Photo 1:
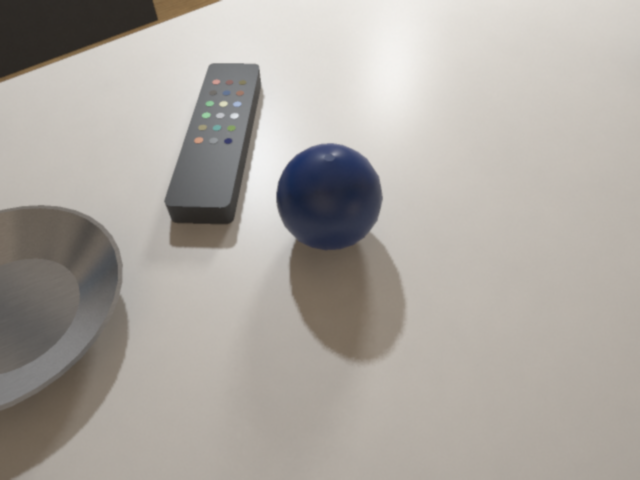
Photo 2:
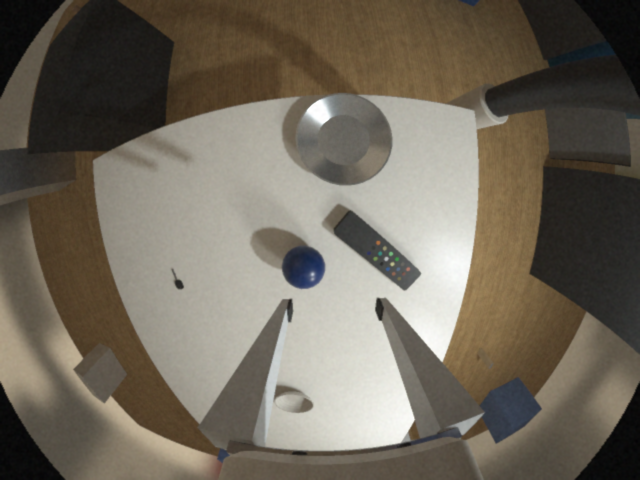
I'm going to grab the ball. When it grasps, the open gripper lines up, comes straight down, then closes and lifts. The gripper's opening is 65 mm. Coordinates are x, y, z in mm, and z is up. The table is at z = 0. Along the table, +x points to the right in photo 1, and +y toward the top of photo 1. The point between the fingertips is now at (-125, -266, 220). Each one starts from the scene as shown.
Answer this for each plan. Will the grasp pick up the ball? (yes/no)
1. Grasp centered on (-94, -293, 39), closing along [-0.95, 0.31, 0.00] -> no
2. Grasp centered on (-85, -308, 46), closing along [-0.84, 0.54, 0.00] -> no
